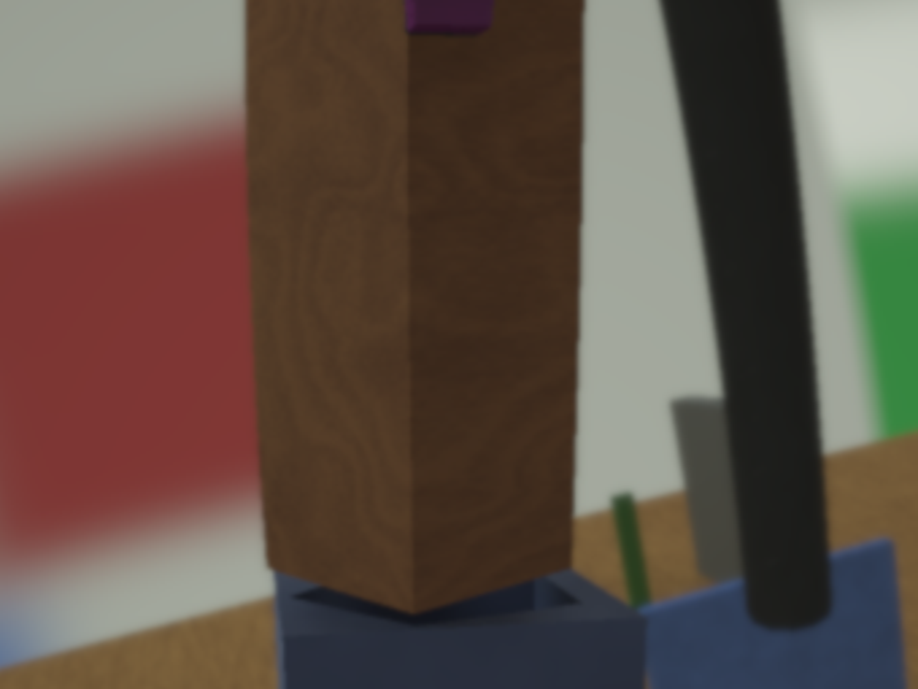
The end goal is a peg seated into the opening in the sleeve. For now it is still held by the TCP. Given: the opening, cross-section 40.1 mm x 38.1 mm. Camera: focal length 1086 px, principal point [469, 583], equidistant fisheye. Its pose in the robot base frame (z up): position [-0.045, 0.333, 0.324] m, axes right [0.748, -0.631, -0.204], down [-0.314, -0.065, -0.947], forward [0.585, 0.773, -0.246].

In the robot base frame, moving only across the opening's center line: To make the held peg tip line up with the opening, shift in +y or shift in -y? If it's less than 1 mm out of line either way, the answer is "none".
+y

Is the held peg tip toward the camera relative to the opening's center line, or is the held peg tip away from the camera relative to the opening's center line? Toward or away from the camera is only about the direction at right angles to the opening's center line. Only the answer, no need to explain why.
Toward

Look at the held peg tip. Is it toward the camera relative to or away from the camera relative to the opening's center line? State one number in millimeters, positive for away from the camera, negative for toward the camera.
-6.3

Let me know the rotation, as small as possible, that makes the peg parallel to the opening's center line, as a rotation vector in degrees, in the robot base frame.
[-8, 6, 2]

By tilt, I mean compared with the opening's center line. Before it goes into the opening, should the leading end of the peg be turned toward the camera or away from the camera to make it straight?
toward

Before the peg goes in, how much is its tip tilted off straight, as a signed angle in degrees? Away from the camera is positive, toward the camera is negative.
+11°

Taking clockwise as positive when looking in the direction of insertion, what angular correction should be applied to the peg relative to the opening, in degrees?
7°

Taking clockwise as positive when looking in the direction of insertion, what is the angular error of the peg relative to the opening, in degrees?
-7°

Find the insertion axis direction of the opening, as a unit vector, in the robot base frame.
[-0.19, 0.09, -0.98]

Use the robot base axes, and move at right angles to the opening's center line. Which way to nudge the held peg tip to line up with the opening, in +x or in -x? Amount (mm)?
+x, 5.9 mm

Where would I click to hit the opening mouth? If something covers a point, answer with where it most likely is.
[439, 590]

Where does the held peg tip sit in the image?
[420, 550]

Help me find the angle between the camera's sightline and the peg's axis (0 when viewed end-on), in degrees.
69 degrees

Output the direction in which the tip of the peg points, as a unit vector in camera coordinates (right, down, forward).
[0.00, 0.93, 0.38]

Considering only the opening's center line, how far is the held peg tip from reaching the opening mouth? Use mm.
6.8 mm

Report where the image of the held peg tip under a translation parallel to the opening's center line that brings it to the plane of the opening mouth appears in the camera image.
[420, 600]
